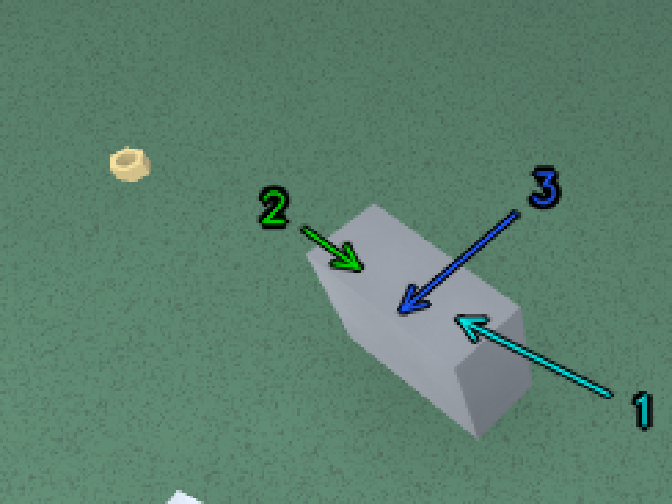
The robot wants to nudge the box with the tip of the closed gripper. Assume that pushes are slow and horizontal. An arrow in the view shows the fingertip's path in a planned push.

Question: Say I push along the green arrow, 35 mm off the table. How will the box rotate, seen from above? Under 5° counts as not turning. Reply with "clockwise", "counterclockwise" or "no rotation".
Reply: no rotation
